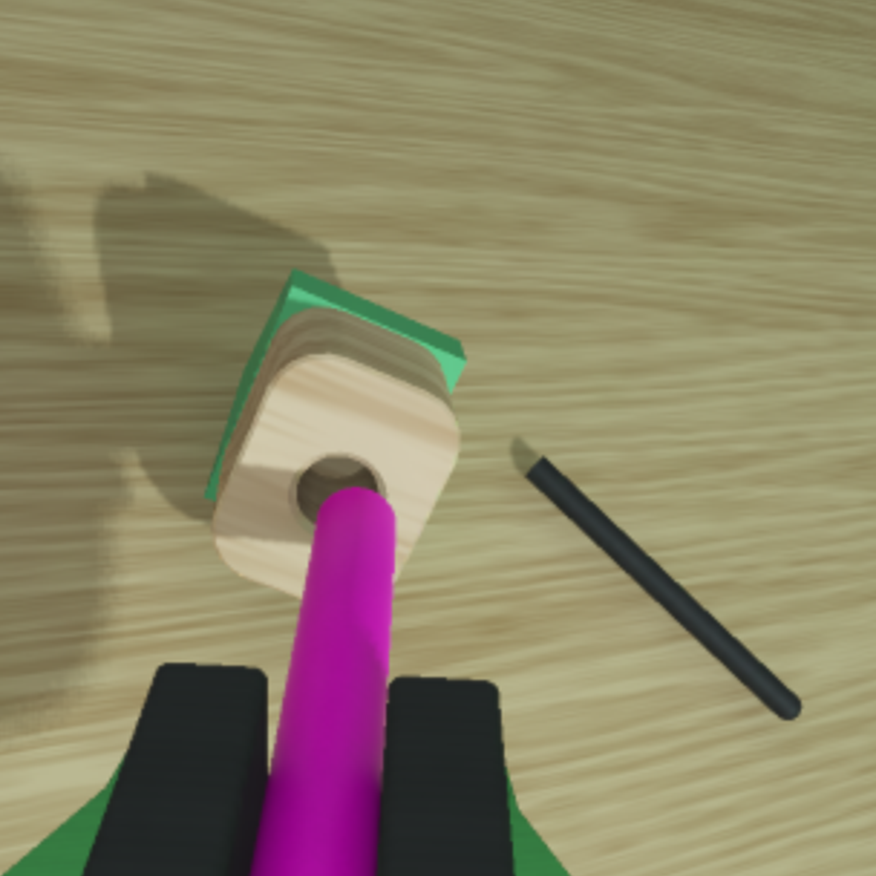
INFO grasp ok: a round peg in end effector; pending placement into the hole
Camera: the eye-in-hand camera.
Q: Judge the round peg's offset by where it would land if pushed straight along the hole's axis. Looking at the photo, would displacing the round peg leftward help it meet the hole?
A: Yes

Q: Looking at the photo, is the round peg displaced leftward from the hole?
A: No

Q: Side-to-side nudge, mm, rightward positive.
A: -2.2 mm

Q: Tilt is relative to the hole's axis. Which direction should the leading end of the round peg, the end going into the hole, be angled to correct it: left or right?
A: left

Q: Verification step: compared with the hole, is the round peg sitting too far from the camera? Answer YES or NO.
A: YES

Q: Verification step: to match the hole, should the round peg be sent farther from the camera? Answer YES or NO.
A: NO
